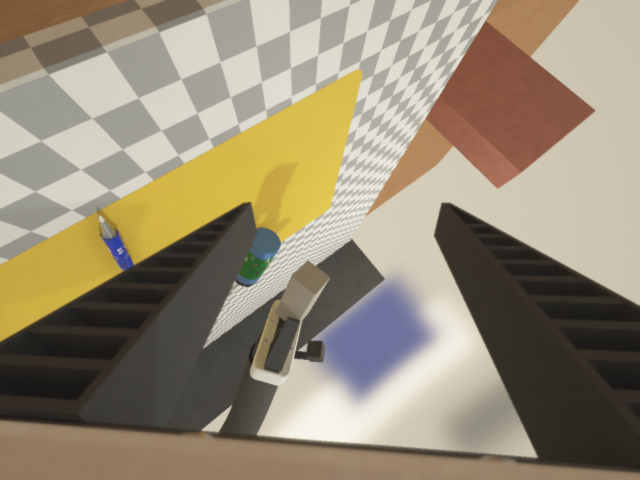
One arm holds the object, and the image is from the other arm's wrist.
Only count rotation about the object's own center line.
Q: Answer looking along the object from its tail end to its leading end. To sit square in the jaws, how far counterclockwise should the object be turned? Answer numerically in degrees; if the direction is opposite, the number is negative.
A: -24
